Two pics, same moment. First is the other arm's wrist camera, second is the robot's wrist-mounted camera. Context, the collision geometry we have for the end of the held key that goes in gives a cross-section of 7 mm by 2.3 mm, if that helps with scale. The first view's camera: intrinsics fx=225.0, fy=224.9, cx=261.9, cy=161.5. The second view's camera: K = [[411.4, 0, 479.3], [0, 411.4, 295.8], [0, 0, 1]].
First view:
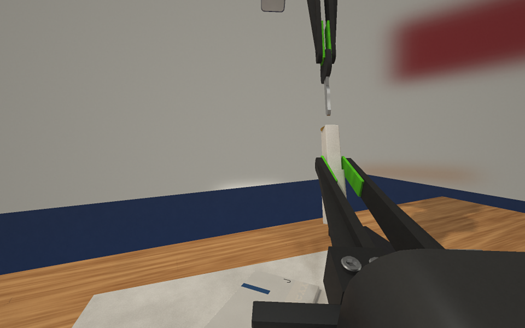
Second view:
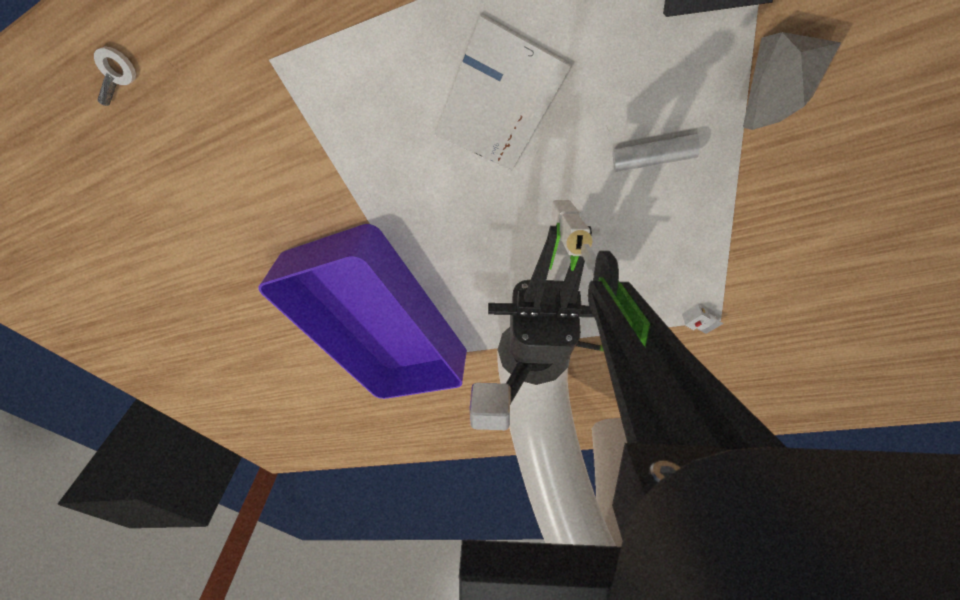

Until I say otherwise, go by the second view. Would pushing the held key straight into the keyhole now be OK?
Yes. It's lined up and straight, so slide it straight in.
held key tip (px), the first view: [328, 115]
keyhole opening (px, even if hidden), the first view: [329, 129]
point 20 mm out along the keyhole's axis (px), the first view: [328, 104]
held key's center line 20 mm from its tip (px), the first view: [327, 91]
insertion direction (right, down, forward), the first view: [-0.03, 0.96, -0.28]
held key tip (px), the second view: [583, 249]
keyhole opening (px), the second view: [579, 242]
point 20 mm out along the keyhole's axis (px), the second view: [587, 254]
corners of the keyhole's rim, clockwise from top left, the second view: [577, 234], [583, 235], [581, 249], [575, 249]
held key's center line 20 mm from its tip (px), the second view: [592, 262]
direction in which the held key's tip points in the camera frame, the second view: [0.04, -0.41, 0.91]
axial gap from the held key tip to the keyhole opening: 11.2 mm
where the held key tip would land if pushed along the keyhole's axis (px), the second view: [579, 242]
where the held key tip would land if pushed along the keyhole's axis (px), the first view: [329, 129]
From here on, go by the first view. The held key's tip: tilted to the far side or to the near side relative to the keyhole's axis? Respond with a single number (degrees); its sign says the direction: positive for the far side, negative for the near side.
0.0
